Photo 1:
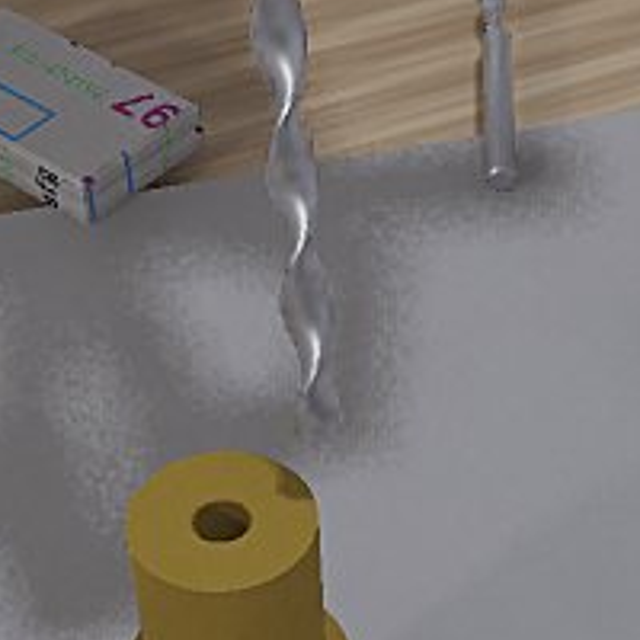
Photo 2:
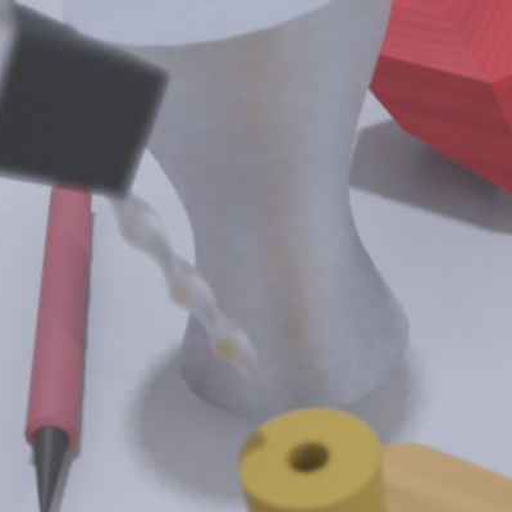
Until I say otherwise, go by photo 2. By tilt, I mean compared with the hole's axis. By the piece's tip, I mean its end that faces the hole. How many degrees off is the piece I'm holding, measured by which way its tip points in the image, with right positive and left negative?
17°
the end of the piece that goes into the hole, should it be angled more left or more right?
left
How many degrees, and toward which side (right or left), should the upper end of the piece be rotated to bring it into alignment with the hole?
17° to the right
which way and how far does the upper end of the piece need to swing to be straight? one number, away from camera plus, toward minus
+11°
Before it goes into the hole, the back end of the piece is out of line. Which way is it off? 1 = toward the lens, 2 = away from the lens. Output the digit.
1
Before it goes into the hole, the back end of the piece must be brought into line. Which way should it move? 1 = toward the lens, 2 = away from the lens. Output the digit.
2
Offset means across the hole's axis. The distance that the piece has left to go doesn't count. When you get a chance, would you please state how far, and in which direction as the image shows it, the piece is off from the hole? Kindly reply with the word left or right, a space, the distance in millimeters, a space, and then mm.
left 4.0 mm
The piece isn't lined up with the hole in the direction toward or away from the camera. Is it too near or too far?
Too far
